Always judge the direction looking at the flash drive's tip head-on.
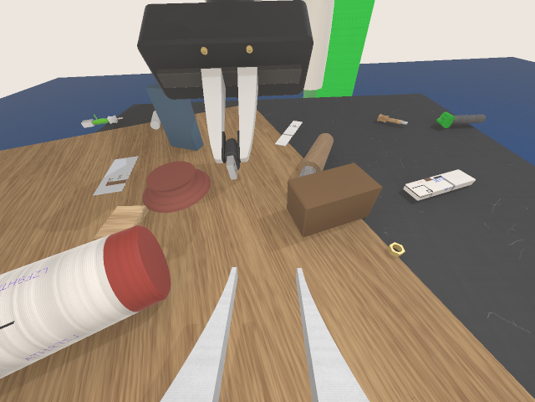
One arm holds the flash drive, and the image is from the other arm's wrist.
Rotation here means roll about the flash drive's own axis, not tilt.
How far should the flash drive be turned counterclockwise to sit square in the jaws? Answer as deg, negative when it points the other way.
-6
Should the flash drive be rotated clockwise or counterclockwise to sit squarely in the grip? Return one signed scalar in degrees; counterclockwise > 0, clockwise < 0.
-6
